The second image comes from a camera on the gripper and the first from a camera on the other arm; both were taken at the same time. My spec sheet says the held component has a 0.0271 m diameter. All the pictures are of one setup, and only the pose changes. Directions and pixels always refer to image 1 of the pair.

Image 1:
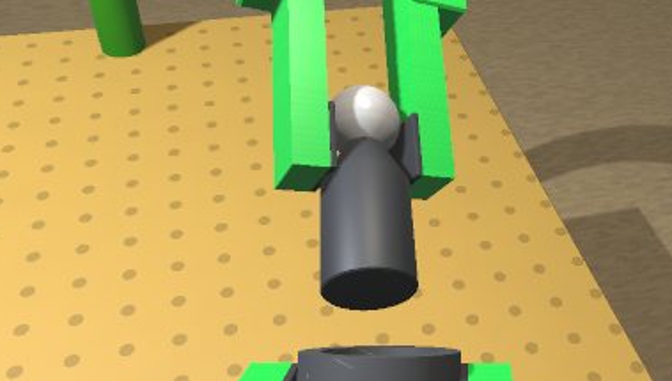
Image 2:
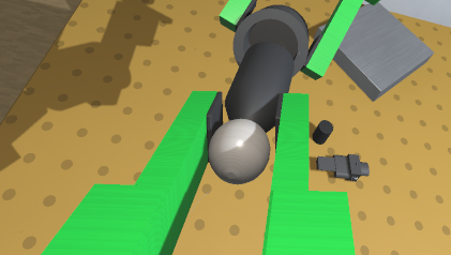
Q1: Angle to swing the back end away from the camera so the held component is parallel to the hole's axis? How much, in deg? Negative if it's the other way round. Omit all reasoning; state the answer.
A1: -25
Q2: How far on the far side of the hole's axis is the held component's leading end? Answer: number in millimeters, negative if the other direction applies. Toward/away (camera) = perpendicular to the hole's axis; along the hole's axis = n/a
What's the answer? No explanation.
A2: 5.8
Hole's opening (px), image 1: (380, 350)
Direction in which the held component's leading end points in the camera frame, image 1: [0.11, 0.84, -0.54]

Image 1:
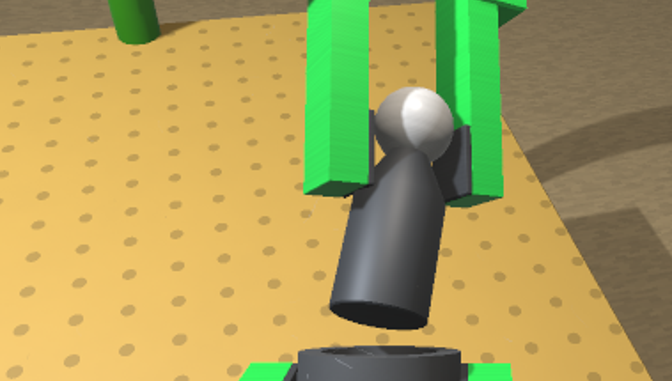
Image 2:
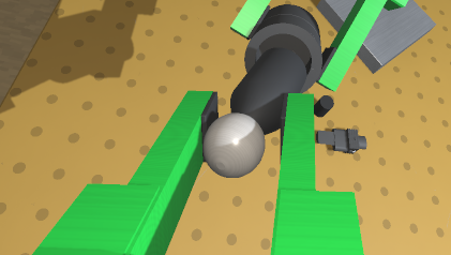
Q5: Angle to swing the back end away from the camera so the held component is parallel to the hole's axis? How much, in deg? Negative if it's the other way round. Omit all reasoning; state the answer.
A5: -15
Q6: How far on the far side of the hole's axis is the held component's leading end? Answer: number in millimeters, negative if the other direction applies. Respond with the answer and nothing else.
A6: 1.9
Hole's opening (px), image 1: (380, 350)
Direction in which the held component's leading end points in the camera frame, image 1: [-0.14, 0.90, -0.41]

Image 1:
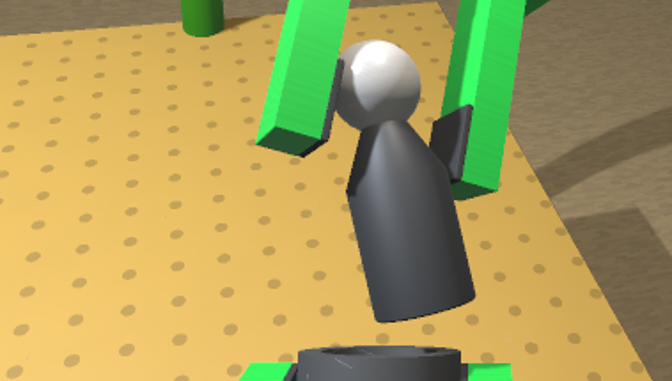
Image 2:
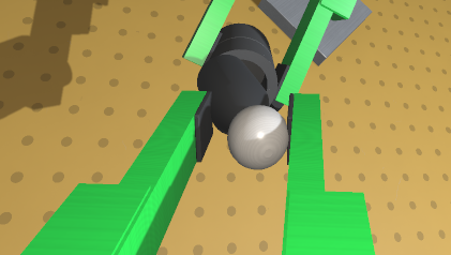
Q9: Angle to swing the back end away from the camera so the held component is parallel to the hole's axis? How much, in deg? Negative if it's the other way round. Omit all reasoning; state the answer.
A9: 6
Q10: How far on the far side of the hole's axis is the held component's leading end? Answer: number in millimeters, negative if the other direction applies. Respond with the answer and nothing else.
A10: -5.2
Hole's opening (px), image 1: (380, 350)
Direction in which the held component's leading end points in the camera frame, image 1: [0.23, 0.97, -0.02]

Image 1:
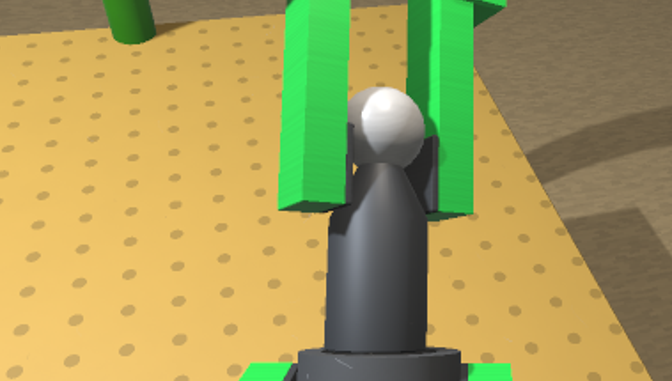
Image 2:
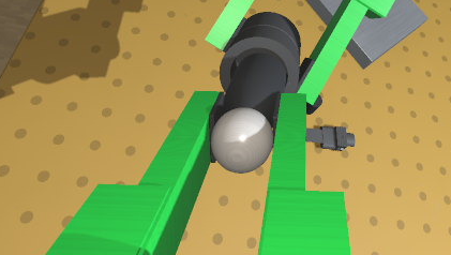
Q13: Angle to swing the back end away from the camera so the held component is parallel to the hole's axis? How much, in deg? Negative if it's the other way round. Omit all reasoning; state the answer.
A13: 0
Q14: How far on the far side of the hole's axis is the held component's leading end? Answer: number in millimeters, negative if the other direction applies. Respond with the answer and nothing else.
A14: 0.2
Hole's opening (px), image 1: (380, 350)
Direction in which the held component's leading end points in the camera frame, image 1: [-0.01, 0.99, -0.15]

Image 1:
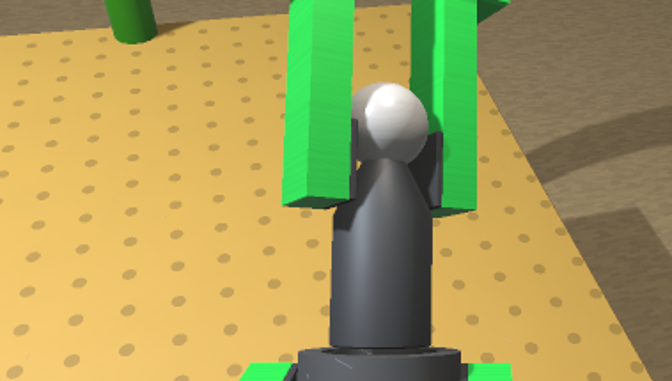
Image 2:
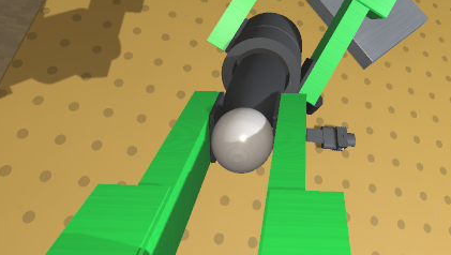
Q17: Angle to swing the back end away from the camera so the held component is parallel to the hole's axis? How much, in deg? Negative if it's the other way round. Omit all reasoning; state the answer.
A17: 0
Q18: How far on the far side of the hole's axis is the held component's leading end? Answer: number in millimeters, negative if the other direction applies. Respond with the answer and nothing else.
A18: 0.0
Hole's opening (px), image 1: (380, 350)
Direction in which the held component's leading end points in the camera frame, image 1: [0.00, 0.99, -0.15]
